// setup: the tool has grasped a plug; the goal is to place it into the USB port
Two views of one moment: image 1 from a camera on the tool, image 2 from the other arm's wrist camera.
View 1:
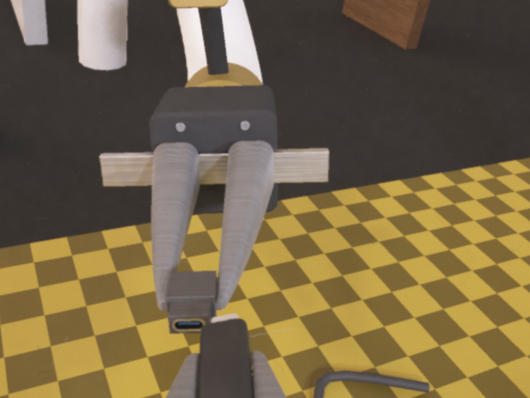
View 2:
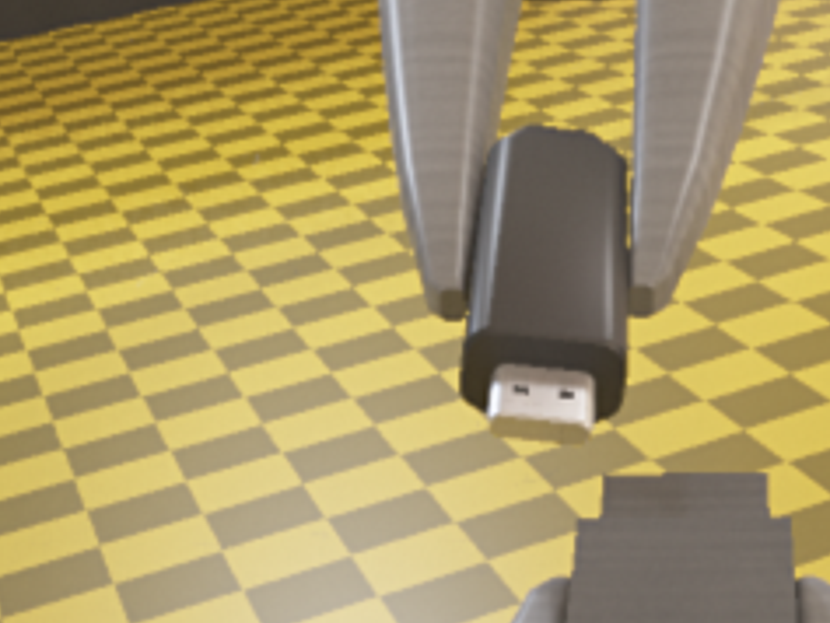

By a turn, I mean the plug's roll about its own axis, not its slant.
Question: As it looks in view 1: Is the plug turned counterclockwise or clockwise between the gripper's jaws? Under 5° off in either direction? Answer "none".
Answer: Counterclockwise
